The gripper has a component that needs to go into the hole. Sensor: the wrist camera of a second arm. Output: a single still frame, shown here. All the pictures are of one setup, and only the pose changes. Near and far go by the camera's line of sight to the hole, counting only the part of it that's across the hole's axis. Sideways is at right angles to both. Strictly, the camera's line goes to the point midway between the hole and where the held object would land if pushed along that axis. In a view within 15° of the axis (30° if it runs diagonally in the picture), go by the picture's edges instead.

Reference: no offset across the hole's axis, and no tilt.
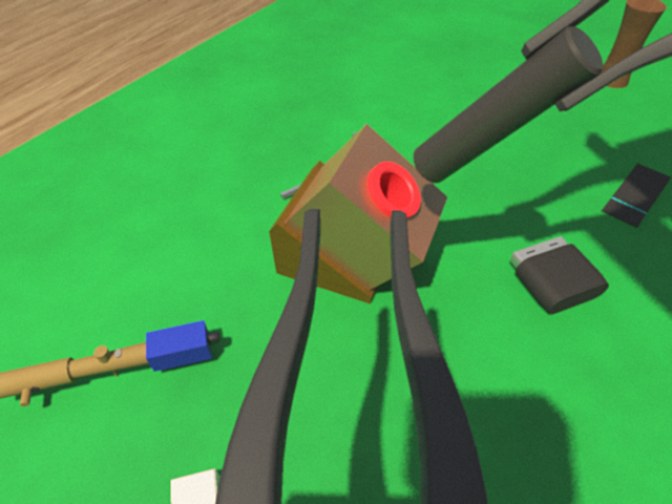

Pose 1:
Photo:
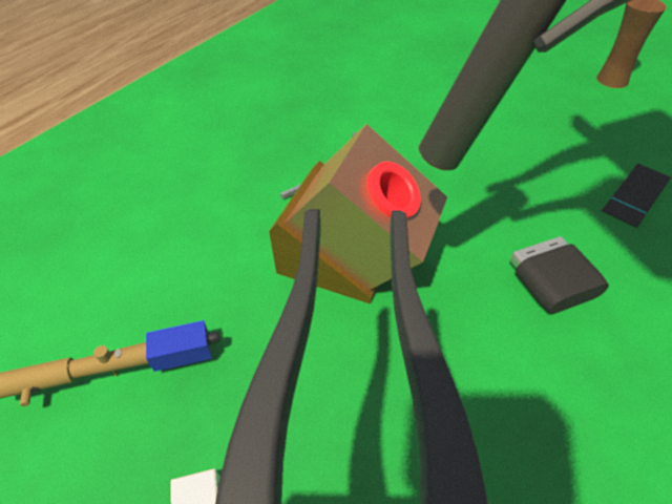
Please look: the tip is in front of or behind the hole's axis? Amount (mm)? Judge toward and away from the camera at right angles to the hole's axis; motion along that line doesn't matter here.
In front, 5 mm

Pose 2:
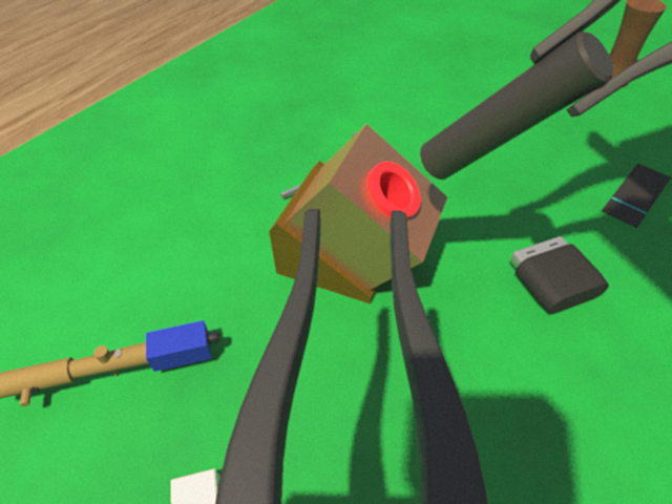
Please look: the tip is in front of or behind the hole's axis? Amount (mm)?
Behind, 3 mm
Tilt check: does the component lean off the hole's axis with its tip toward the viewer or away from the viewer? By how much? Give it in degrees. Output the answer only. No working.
Away, 2.4°

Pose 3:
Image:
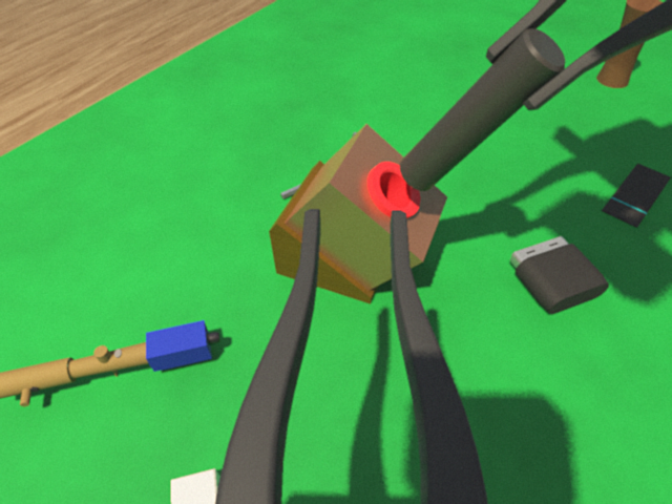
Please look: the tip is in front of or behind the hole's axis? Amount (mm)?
0 mm
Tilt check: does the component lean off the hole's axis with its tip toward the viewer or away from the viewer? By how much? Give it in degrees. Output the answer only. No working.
Away, 1.5°

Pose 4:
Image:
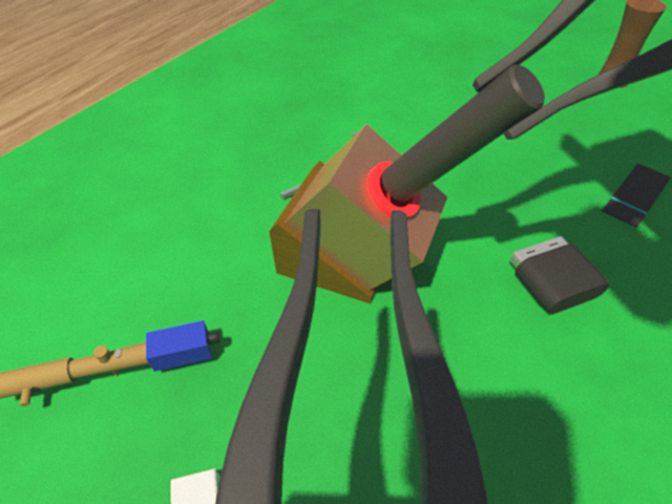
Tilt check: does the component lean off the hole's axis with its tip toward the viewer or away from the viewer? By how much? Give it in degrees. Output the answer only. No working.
0.0°

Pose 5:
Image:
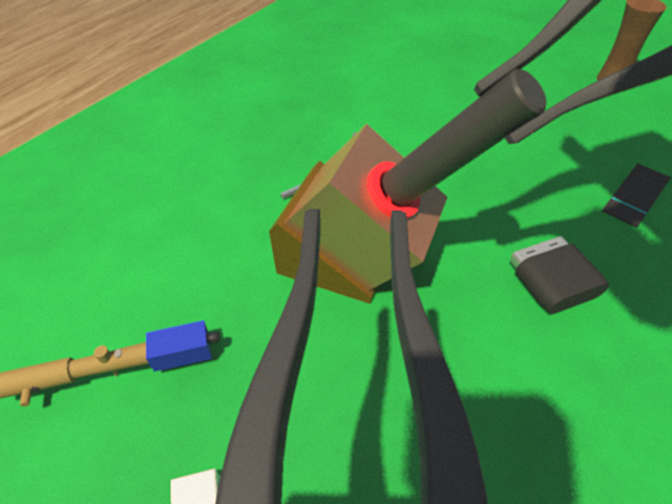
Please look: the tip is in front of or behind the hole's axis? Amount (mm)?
0 mm
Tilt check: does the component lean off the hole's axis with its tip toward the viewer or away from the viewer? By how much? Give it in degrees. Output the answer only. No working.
0.0°

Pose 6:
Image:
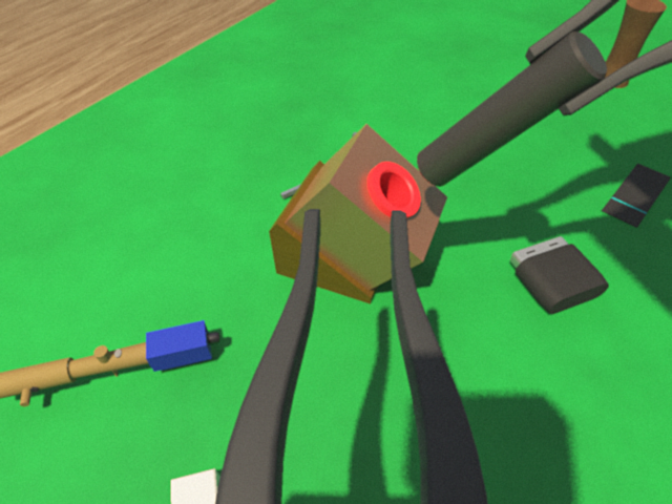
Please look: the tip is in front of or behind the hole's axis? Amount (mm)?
Behind, 1 mm
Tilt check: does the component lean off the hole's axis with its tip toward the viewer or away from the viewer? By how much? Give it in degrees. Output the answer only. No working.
0.0°

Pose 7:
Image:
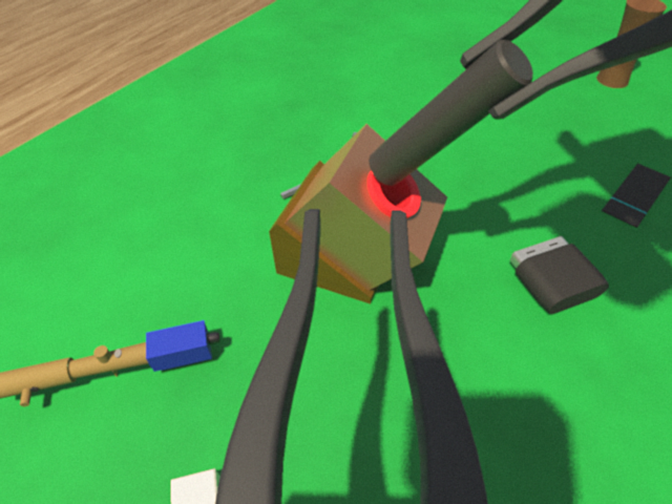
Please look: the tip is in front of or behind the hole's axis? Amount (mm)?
In front, 3 mm
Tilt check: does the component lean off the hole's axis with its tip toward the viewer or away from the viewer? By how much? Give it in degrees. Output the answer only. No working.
0.0°
